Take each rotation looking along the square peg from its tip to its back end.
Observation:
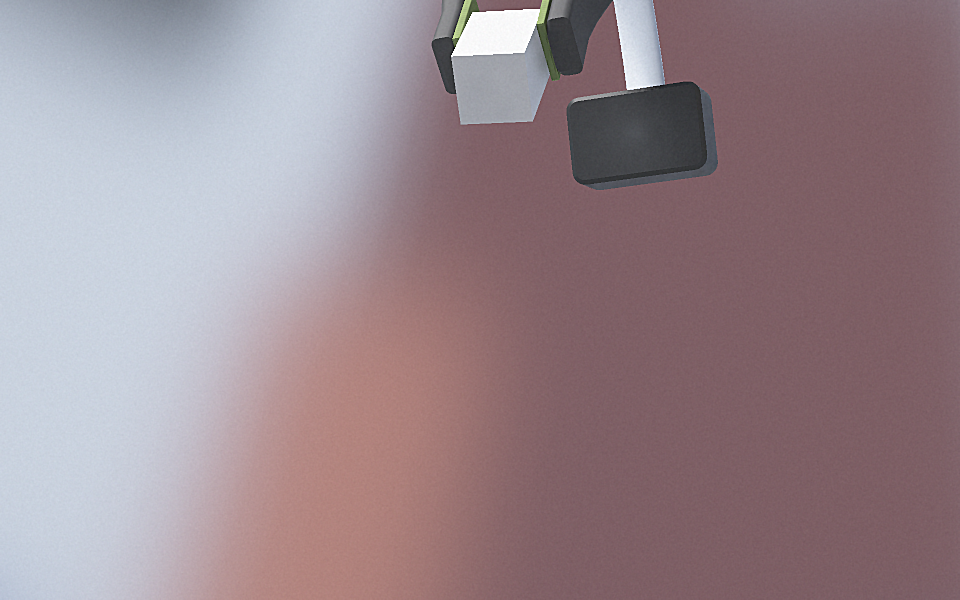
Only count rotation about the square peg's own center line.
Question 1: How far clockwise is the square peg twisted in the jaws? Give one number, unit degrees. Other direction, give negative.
7.0
